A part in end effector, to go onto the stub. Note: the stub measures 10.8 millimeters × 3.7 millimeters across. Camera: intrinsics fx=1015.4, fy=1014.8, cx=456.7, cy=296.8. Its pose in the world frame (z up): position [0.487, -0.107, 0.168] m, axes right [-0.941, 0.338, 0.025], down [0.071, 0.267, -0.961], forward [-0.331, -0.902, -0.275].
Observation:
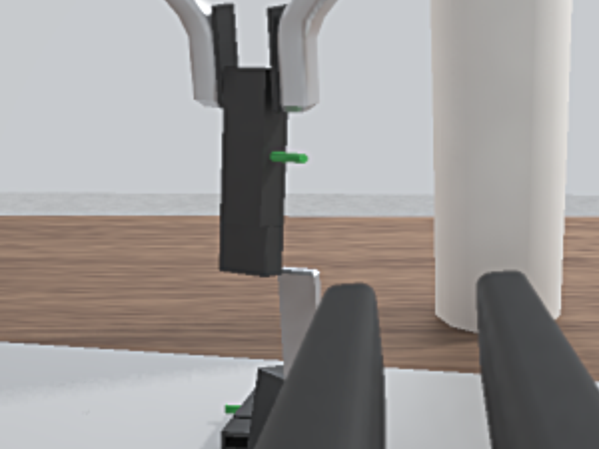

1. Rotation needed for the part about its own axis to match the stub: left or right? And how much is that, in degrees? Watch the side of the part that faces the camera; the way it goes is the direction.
right, 11 degrees
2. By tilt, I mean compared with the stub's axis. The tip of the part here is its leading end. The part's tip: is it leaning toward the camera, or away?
toward
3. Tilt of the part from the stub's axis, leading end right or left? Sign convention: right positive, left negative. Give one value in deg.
-6
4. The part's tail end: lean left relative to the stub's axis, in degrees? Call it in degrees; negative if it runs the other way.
-6
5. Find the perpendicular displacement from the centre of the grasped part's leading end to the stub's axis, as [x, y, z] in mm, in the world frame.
[-13.3, -2.3, 0.8]
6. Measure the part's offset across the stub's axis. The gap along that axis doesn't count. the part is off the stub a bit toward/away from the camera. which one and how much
toward, 4.3 mm
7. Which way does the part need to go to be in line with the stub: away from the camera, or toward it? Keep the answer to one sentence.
It needs to go away from the camera.
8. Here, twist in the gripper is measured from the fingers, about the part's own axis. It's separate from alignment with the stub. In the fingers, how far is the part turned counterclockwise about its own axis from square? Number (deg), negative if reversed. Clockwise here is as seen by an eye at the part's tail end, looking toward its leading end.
-8
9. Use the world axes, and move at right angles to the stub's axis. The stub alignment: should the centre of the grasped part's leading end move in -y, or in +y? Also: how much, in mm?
-y, 2.3 mm
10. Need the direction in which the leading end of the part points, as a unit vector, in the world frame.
[0.08, 0.10, -0.99]
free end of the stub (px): (298, 269)
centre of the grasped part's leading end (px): (250, 273)
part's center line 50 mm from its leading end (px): (256, 82)
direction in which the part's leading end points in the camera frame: [-0.06, 0.99, 0.15]
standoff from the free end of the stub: 1.2 mm
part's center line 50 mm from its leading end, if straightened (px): (236, 83)
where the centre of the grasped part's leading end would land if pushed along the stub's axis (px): (250, 277)
